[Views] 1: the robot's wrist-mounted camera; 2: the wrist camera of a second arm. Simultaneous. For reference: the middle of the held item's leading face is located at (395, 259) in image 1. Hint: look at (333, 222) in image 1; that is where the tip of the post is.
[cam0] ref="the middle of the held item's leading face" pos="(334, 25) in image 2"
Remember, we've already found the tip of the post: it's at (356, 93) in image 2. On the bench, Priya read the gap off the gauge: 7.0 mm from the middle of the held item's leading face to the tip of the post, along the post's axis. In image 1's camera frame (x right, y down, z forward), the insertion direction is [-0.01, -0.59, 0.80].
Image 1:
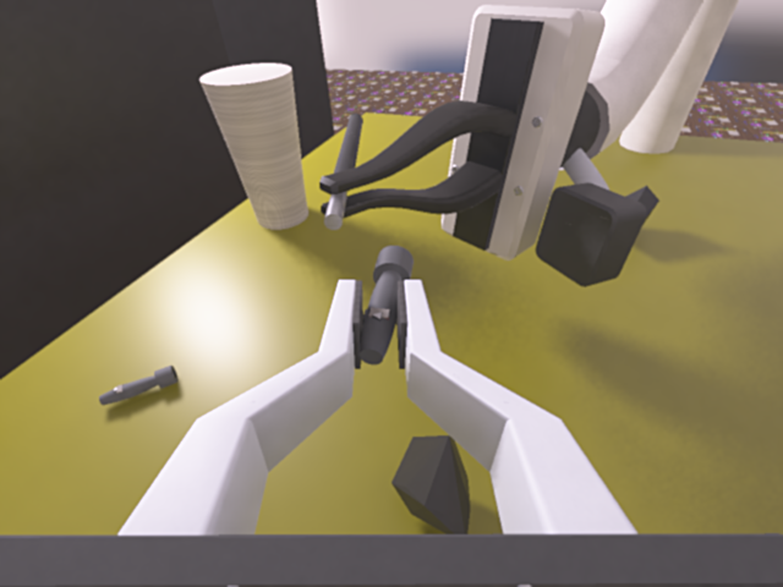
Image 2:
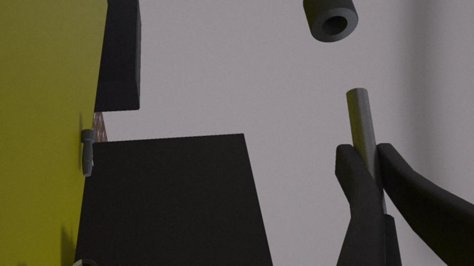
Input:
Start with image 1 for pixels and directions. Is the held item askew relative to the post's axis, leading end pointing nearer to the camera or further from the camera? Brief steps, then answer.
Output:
Leading end at (395, 259)
30 mm back along its center line: (379, 325)
If it were straight, that would be at (399, 320)
The difference has a component of 8.5 px further from the camera
At about 2.88 px/mm, that's 8.5 / 2.88 = 3.0 mm
Its back end leans asin(3.0 / 30) = 6° that way, so its leading end points nearer to the camera
So: Nearer
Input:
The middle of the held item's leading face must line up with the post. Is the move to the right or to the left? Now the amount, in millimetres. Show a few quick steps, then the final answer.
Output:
Leading end at (395, 259), post at (333, 222)
Gap along the axis ≈ 7.0 mm
Pushed straight on, it lands at (395, 249)
Its miss has a component of 63.8 px to the right
Scale that way ≈ 3.02 px/mm
Offset = 63.8 / 3.02 = 21.1 mm
So: Left, 21.1 mm
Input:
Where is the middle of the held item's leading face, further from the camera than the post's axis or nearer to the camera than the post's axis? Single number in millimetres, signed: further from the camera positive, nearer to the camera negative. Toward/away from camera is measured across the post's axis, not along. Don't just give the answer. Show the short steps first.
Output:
Image 1: leading end at (395, 259), post at (333, 222)
Image 2: leading end at (334, 25), post at (356, 93)
Let g be the gap along the axis, d the offset away from image 1's camera, and s the offset to the right in image 1
s ≈ 21.1 mm
In image 1 it looks 6.9 mm out along the axis: 0.45 g + 0.88 d - 0.16 s = 6.9
In image 2 it looks 16.6 mm out along the axis: 0.89 g + 0.11 d + 0.45 s = 16.6
Solving: g = 7.0 mm, d = 8.1 mm
So: 8.1
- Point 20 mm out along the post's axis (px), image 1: (326, 253)
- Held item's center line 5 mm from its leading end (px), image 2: (329, 11)
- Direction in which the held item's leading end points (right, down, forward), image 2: [0.11, 0.82, -0.56]
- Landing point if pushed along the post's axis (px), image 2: (337, 50)
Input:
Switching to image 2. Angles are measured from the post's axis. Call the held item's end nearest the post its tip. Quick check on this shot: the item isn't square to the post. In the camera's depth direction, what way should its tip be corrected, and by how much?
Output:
Away from the camera, 8°
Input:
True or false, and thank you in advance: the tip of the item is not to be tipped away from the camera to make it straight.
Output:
False
